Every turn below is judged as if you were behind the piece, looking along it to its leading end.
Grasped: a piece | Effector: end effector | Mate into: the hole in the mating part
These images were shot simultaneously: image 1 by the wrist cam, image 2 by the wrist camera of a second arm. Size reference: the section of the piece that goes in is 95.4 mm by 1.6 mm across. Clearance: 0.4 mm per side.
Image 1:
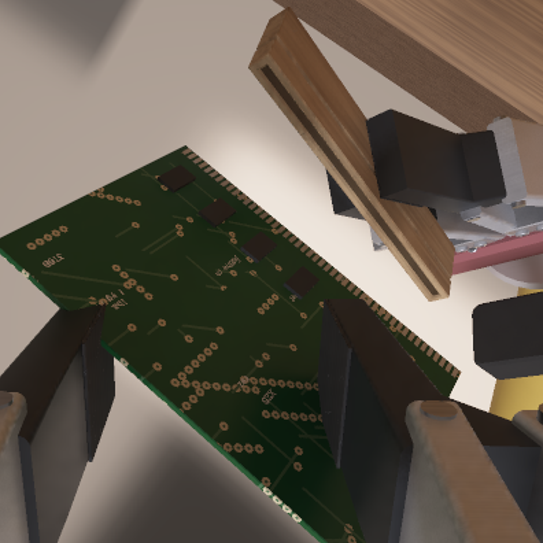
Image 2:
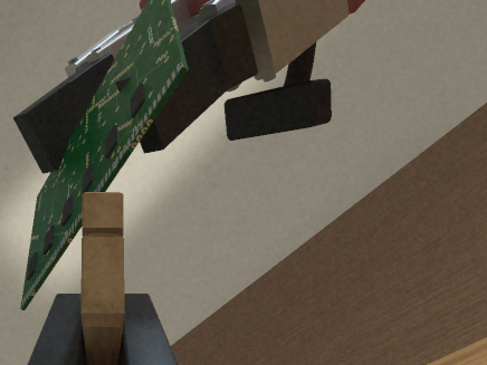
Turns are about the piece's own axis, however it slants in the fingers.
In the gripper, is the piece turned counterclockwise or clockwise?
clockwise
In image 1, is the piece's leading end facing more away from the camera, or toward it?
away
